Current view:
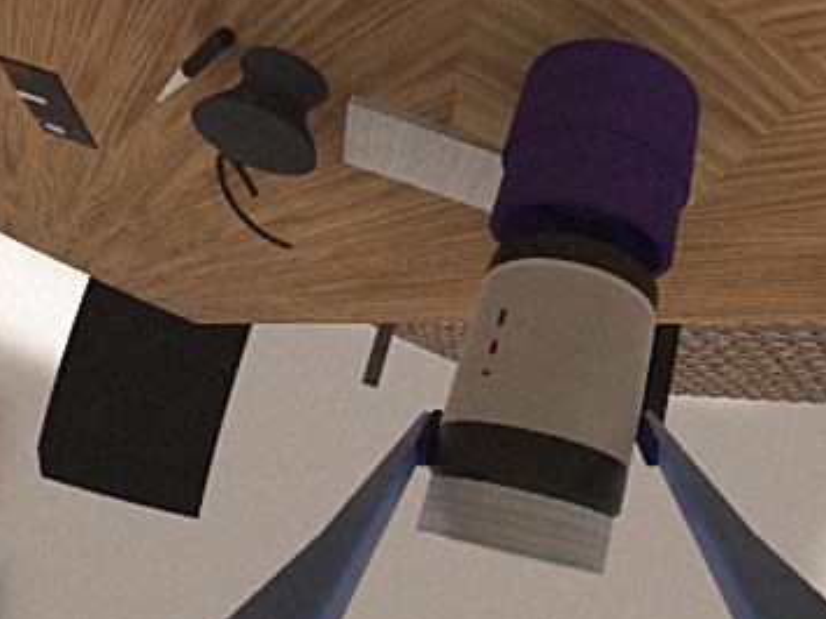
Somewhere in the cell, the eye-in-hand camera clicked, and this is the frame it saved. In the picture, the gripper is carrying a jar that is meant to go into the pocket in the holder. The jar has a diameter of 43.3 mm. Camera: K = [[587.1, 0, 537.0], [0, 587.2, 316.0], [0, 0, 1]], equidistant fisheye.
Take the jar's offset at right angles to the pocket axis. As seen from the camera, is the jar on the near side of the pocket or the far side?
near
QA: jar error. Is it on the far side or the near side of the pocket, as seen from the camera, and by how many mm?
Near side, 7.3 mm
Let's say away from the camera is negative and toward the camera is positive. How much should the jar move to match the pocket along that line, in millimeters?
-7.3 mm
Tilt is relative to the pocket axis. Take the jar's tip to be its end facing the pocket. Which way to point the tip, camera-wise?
Toward the camera.
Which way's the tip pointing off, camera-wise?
Away from the camera.
